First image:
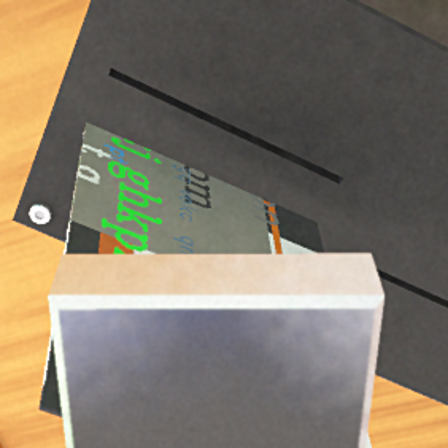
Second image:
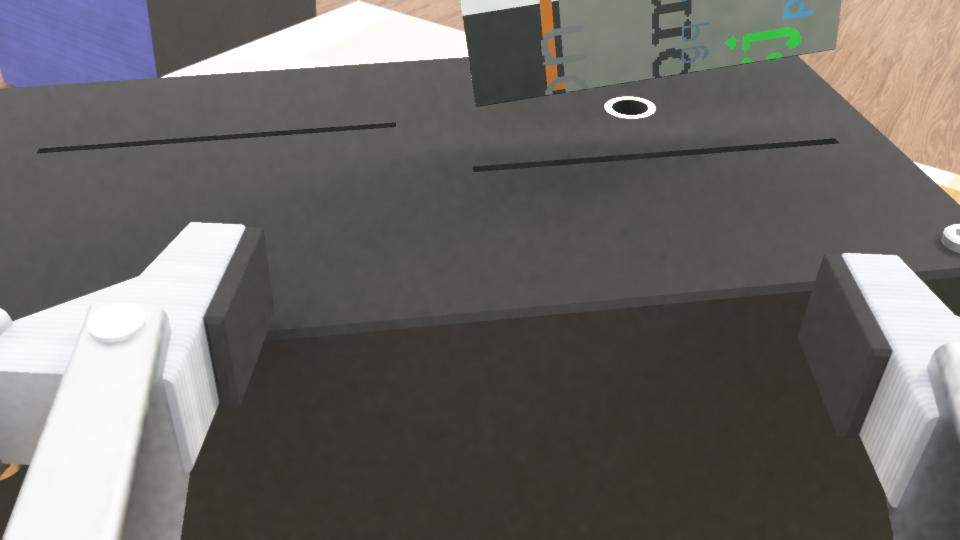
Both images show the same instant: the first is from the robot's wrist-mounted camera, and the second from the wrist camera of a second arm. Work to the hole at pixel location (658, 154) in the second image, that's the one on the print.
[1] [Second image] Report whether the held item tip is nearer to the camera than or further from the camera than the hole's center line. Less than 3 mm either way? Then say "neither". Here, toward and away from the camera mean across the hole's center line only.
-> further
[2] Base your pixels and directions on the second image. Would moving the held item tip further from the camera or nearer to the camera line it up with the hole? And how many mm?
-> 8.1 mm nearer
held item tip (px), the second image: [654, 77]
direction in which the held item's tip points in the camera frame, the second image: [0.13, 0.80, 0.59]
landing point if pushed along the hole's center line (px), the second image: [649, 129]
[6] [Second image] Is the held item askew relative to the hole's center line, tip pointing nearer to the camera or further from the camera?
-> further
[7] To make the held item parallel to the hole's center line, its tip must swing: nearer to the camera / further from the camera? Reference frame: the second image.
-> nearer
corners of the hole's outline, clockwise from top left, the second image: [477, 166], [830, 138], [835, 143], [478, 171]
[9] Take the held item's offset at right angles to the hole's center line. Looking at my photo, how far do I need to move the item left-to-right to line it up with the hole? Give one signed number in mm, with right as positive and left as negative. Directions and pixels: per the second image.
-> +1.7 mm
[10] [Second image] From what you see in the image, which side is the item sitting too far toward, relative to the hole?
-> The left
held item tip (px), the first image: [205, 175]
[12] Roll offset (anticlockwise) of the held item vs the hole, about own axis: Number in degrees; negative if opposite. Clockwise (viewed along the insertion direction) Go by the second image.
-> -2
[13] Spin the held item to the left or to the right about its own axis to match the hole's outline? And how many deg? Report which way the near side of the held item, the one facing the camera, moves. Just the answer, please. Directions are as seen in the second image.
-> 2° right
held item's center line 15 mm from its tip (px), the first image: [208, 211]
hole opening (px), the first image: [228, 127]
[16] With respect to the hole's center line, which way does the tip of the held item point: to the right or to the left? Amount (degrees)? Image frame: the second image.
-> 6° right
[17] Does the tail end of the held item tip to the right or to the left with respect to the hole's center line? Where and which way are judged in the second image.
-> left
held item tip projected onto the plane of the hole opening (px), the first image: [208, 158]
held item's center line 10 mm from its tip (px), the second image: [654, 12]
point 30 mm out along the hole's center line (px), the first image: [221, 190]
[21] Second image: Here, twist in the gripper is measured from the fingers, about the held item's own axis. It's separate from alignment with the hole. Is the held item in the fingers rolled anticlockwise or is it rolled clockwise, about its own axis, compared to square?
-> clockwise
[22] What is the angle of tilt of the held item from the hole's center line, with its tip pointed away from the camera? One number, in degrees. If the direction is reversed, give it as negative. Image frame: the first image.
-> -2
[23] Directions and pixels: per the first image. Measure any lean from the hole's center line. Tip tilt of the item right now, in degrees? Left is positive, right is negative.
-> +6°
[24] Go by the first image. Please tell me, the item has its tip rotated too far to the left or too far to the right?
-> Too far to the left.
